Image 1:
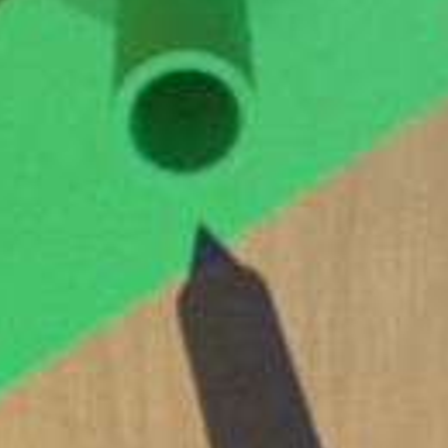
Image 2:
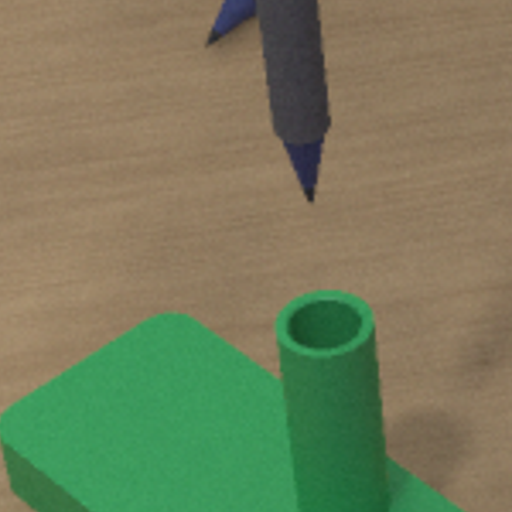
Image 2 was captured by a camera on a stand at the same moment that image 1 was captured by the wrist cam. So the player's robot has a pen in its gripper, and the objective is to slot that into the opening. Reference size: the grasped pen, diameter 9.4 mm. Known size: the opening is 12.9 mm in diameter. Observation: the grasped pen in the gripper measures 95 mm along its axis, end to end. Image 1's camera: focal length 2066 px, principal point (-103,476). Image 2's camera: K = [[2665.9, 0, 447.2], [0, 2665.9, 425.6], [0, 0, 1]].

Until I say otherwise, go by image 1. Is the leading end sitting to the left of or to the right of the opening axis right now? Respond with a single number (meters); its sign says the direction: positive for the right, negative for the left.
0.001
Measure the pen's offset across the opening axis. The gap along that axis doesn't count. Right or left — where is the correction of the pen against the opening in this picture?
Left
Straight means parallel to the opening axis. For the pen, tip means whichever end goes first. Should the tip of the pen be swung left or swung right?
It should be swung right.
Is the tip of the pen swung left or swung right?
It's swung left.
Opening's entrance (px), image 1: (184,122)
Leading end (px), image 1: (200,226)
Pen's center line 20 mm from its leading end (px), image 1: (226,315)
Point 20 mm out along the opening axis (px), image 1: (186,192)
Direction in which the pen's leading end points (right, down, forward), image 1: [0.00, -0.53, 0.85]
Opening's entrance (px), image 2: (324,322)
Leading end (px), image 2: (310,201)
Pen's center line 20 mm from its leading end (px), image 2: (300,113)
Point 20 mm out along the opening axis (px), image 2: (315,234)
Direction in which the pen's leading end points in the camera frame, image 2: [0.04, 0.64, 0.77]
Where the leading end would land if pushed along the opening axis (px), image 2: (324,328)
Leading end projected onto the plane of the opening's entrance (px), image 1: (196,123)
